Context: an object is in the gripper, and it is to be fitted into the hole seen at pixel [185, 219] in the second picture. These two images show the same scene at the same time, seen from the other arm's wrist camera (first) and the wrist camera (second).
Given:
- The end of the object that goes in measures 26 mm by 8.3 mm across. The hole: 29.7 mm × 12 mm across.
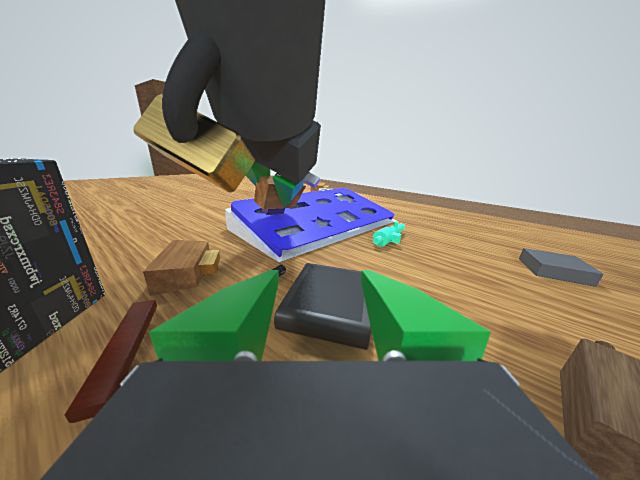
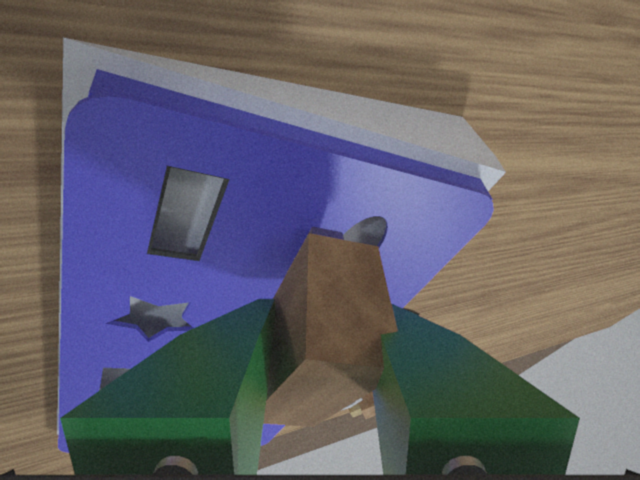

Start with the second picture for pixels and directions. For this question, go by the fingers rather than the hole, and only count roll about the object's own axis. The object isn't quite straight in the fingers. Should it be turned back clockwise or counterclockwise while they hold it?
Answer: It should be turned back counterclockwise, 19 degrees.

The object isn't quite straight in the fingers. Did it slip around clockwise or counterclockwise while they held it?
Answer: It slipped around clockwise, 19 degrees.

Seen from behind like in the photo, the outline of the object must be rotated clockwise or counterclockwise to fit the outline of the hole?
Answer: clockwise

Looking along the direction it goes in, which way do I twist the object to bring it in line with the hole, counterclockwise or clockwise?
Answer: Twist it 6° clockwise.

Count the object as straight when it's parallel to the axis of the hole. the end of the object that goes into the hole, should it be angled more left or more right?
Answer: left

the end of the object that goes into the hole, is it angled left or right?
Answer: right

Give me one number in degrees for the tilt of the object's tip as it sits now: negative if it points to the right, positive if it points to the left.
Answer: -8°

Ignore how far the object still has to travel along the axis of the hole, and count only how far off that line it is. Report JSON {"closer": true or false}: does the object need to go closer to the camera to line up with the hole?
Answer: {"closer": true}

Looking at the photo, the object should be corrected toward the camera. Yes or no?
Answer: Yes

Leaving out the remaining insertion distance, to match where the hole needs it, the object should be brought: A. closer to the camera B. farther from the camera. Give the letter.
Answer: A

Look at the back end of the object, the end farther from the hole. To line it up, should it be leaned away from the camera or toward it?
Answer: Toward it

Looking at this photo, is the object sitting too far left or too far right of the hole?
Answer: It's sitting too far right.

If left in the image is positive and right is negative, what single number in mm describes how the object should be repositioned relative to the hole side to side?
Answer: +32.2 mm
